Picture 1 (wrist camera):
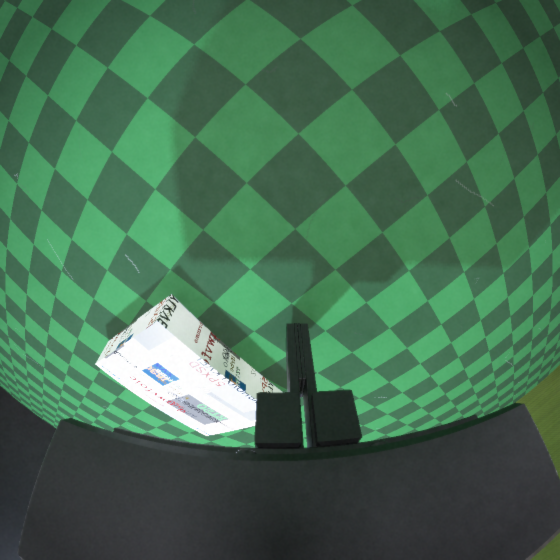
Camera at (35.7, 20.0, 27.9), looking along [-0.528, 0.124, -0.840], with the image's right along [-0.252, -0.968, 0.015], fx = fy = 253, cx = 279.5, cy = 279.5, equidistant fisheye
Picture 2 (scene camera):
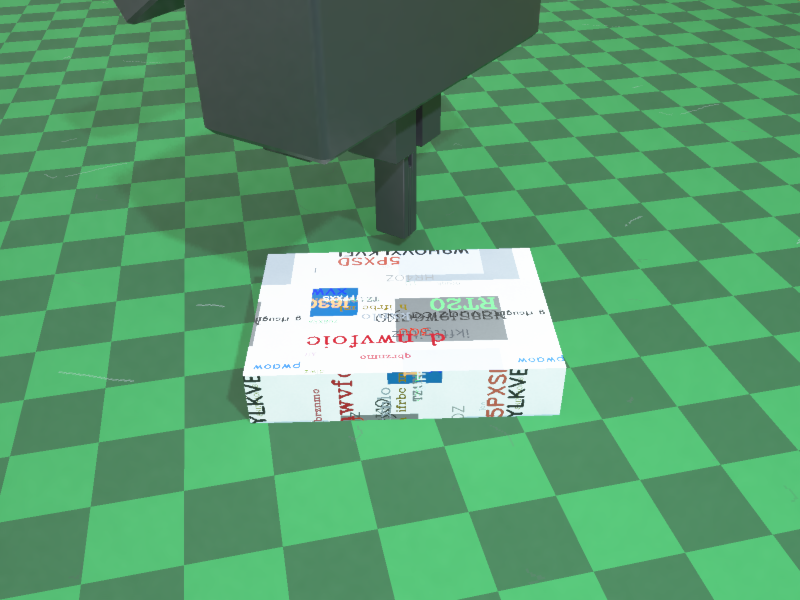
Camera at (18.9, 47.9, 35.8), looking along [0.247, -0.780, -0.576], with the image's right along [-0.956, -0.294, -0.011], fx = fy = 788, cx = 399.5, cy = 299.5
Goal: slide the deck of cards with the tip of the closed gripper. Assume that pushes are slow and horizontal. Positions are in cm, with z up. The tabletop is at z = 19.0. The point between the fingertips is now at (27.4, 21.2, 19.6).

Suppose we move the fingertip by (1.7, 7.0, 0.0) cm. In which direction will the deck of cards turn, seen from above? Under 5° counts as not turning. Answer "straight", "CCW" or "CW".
CCW

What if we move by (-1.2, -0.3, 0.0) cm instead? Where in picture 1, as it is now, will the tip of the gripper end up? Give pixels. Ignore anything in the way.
(306, 349)

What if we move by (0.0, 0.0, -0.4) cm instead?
(295, 327)
